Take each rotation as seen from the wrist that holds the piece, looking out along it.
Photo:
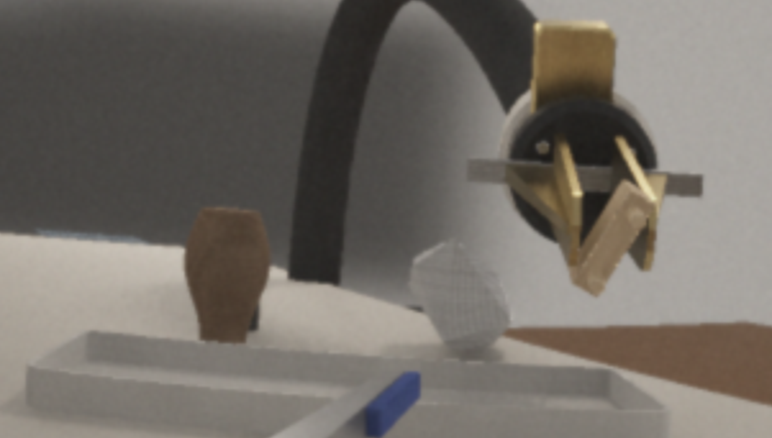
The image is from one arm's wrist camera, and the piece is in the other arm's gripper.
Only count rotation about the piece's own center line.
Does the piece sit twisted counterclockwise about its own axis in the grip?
Yes
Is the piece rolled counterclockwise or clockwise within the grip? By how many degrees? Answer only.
Counterclockwise, 27 degrees
